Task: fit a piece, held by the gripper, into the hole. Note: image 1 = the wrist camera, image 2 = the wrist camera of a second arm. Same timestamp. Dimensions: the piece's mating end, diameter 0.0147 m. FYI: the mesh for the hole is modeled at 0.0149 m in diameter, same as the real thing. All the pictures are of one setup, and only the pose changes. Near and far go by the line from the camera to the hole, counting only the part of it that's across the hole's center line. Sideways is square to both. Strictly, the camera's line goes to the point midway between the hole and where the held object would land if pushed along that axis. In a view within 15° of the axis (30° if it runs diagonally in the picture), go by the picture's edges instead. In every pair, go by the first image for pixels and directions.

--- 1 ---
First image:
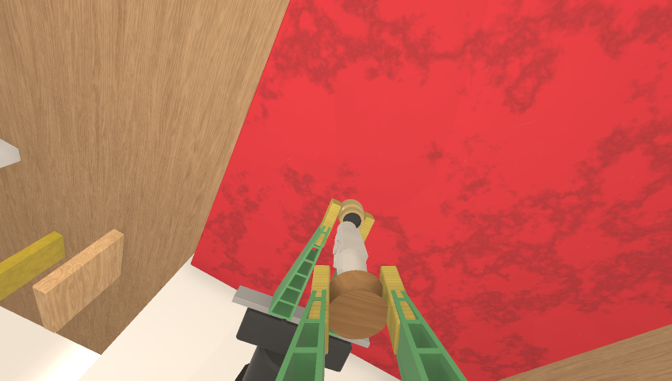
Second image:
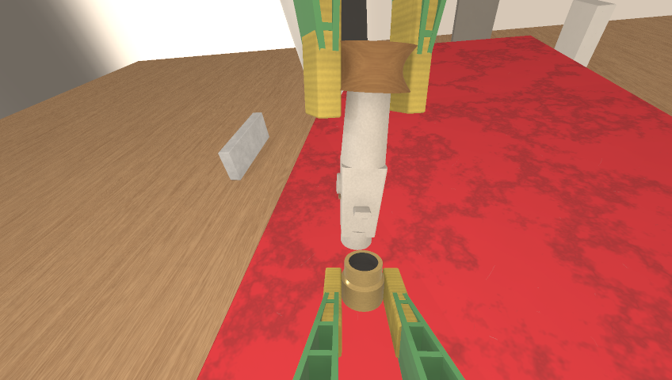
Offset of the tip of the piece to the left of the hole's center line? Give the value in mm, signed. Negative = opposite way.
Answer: 5.0
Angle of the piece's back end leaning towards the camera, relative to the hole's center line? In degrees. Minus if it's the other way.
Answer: -4
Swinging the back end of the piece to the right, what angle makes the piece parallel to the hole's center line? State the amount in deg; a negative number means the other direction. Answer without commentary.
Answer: -1

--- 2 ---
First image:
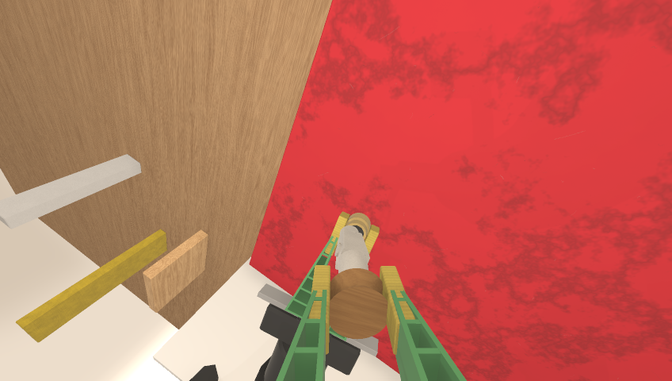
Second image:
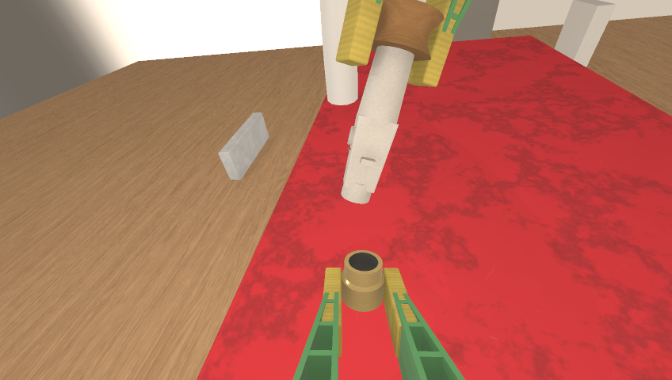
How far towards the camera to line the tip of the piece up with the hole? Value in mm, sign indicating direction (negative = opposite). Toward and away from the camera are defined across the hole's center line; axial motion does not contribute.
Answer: -12.0
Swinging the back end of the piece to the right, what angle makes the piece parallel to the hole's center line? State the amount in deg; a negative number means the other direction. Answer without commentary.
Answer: -14

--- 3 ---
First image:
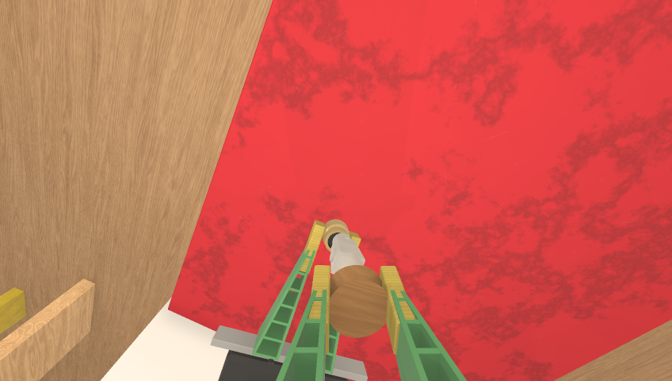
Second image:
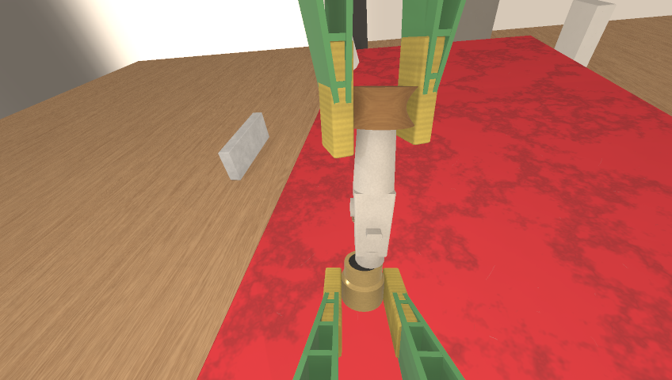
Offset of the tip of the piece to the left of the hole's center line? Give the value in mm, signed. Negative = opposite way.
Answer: -3.3
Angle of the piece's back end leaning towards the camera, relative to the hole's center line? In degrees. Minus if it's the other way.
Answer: 0
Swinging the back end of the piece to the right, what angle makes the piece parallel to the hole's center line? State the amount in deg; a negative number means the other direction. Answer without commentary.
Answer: 0

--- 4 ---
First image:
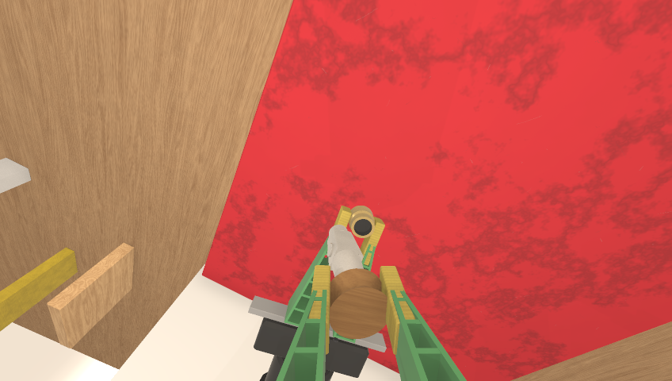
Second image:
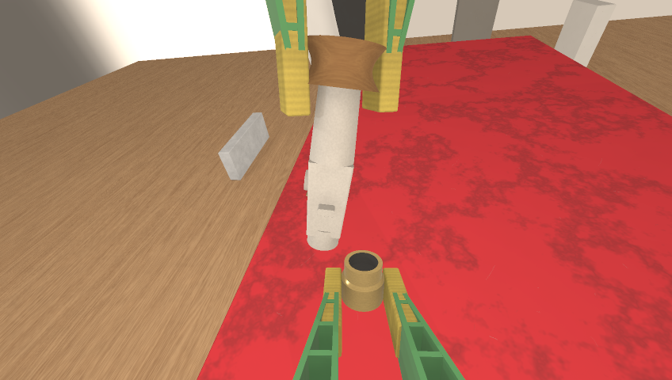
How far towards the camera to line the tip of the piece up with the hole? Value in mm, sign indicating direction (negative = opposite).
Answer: -5.1
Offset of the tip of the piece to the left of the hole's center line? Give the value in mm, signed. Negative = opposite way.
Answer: 20.0
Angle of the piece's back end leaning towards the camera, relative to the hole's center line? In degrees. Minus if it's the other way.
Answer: -2
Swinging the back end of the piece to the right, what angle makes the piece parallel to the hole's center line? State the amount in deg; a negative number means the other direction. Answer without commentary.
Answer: -6

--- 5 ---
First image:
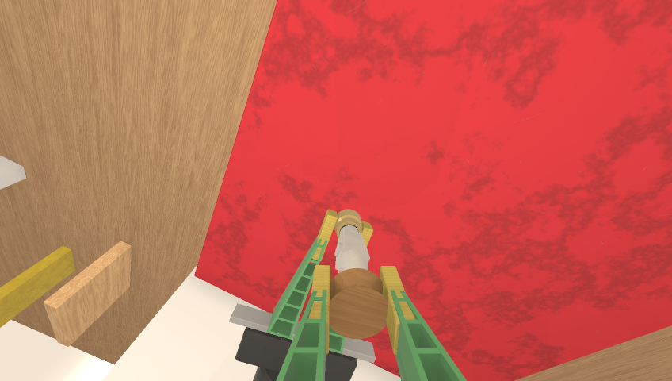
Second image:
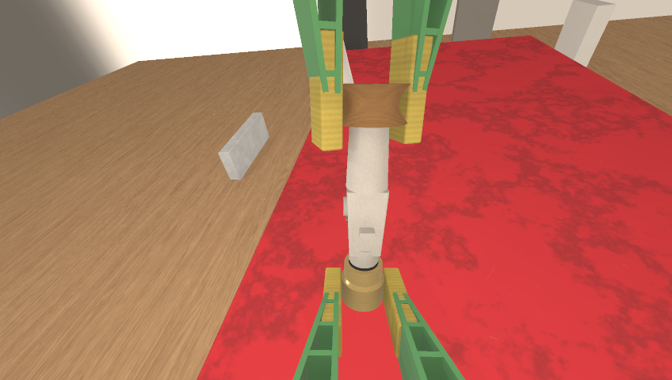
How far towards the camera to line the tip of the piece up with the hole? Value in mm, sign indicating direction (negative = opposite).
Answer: 0.0
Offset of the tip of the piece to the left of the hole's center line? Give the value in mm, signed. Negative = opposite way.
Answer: 0.0
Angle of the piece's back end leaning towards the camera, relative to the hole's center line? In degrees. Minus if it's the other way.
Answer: 0
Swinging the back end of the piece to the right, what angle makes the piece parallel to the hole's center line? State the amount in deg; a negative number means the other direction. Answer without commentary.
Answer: 0
